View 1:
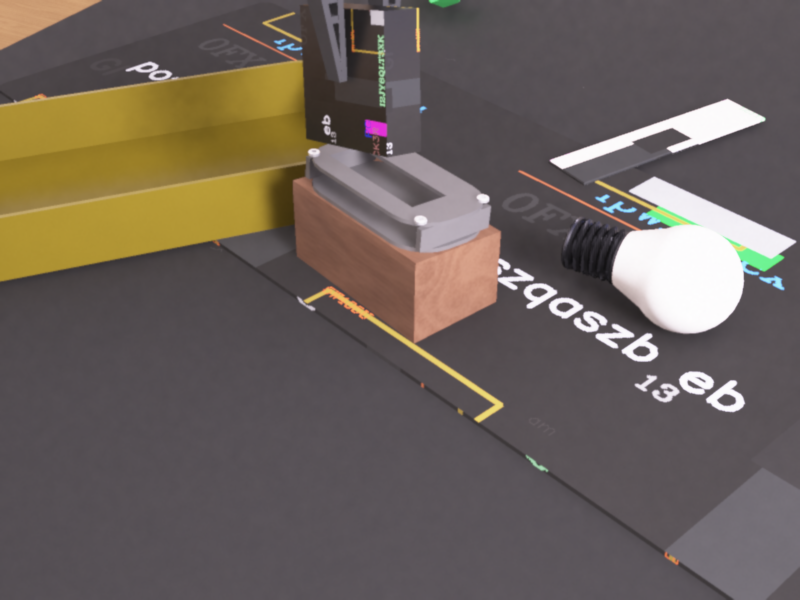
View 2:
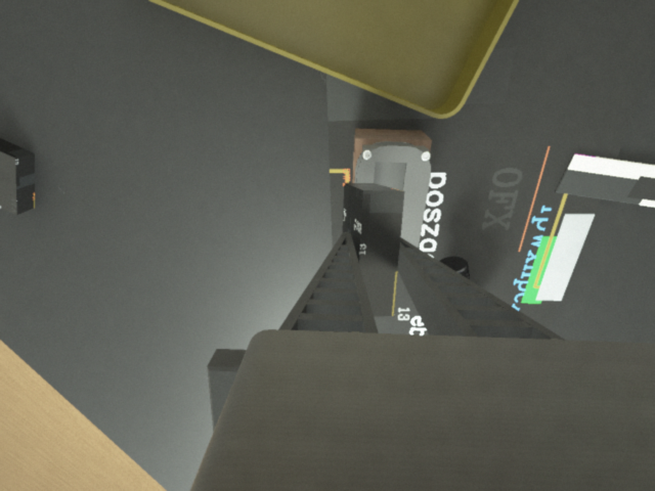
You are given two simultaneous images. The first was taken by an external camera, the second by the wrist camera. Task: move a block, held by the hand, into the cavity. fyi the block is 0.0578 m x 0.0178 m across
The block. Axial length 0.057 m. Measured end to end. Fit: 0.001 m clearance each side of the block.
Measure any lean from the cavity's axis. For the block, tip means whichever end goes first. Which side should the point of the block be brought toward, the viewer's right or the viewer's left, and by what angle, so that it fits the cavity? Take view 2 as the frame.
The viewer's right, 10°

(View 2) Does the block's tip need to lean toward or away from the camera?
It needs to lean toward the camera.

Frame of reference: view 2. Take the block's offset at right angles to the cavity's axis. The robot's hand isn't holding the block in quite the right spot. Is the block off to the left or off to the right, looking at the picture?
It's off to the left.
